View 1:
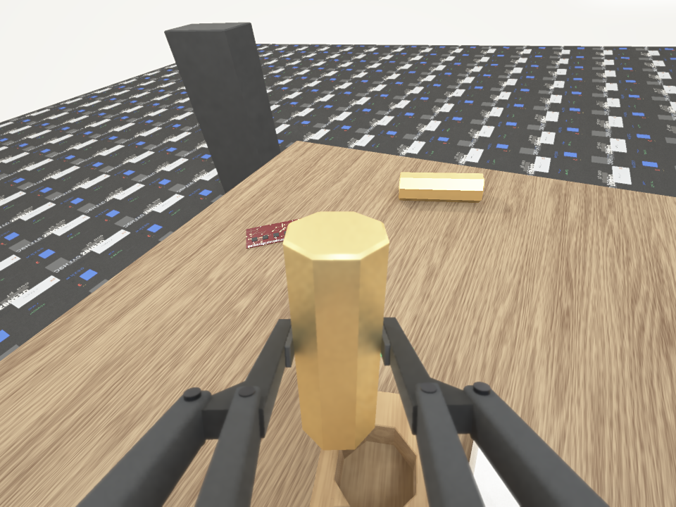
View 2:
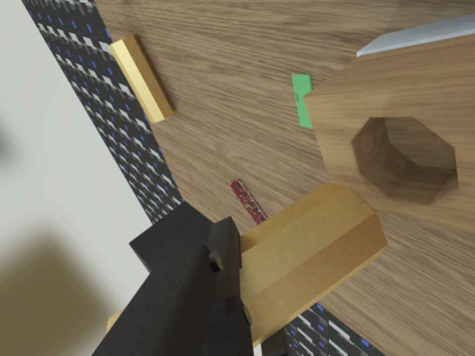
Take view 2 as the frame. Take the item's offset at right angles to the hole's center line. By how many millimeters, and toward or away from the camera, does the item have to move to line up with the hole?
25.7 mm toward the camera.
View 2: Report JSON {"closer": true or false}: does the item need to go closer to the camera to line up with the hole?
{"closer": true}
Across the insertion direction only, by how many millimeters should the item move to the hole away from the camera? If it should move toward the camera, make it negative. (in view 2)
-25.7 mm
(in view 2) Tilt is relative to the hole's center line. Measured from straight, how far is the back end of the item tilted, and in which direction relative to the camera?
6°, away from the camera
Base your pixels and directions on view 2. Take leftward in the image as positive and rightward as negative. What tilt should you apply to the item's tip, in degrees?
11°
